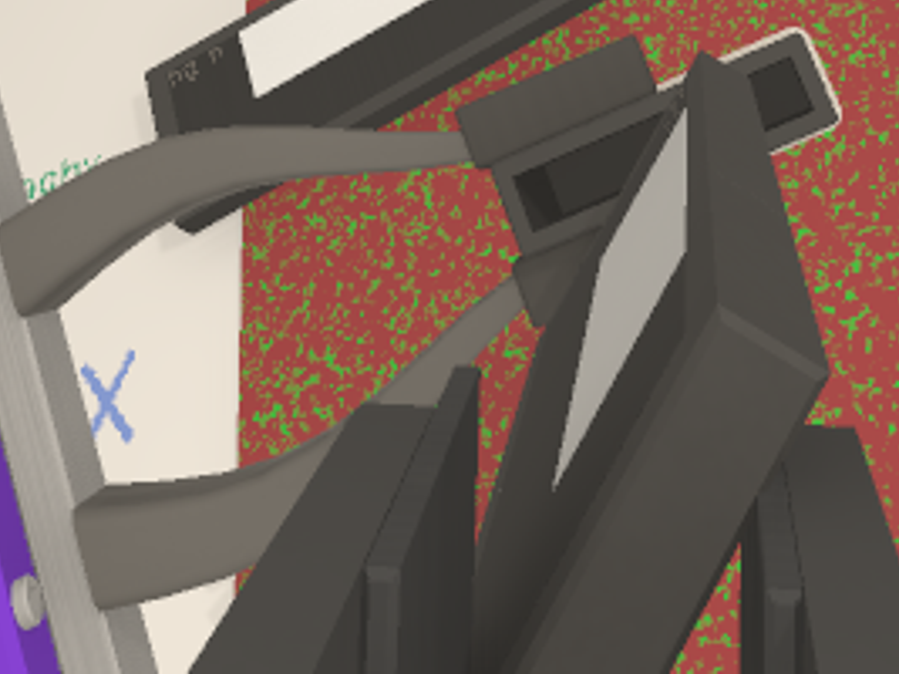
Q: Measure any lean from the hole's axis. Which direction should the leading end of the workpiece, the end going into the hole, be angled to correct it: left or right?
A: right

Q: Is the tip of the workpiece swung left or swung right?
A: It's swung left.

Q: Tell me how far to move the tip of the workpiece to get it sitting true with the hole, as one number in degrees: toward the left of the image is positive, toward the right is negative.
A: -3°

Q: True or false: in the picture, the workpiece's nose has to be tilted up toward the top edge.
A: False

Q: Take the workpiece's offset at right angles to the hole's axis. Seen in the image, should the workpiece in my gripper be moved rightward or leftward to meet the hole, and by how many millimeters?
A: Rightward, 1.1 mm

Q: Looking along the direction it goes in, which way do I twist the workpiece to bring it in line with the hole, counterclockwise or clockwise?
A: Twist it 37° clockwise.

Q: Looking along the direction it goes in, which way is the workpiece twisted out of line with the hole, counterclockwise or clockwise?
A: It's twisted 37° counterclockwise out of line.

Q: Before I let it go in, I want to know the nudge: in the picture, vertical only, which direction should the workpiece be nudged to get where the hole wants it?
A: Up

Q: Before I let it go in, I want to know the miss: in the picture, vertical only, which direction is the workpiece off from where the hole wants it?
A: Down

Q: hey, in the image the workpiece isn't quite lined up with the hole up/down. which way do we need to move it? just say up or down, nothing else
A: up

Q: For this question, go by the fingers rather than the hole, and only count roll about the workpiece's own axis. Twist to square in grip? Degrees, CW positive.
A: -28°
